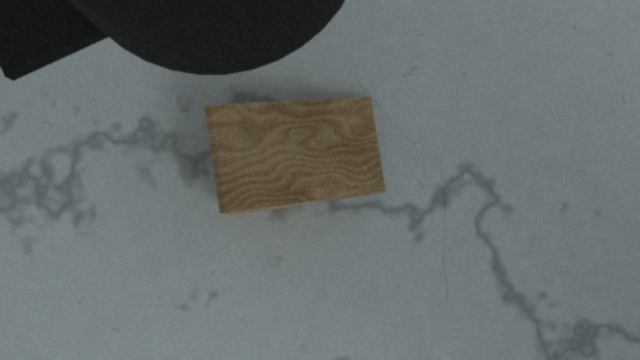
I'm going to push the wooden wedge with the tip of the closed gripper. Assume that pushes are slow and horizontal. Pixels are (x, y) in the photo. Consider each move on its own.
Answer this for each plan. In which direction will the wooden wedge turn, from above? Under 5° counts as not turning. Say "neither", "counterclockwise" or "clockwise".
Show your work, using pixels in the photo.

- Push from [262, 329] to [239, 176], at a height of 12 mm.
Center of mass: [277, 156]
Looking along the push, its line passes 16 mm left of the center of mass.
Pushing on the left turns it clockwise.
Answer: clockwise

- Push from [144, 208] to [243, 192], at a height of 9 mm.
Center of mass: [277, 156]
Looking along the push, its line passes 11 mm right of the center of mass.
Pushing on the right turns it counterclockwise.
Answer: counterclockwise

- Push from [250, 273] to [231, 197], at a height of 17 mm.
Center of mass: [277, 156]
Looking along the push, its line passes 21 mm left of the center of mass.
Pushing on the left turns it clockwise.
Answer: clockwise

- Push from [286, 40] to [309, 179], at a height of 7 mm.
Center of mass: [277, 156]
Looking along the push, its line passes 11 mm left of the center of mass.
Pushing on the left turns it clockwise.
Answer: clockwise

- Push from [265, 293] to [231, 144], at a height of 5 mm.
Center of mass: [277, 156]
Looking along the push, its line passes 17 mm left of the center of mass.
Pushing on the left turns it clockwise.
Answer: clockwise
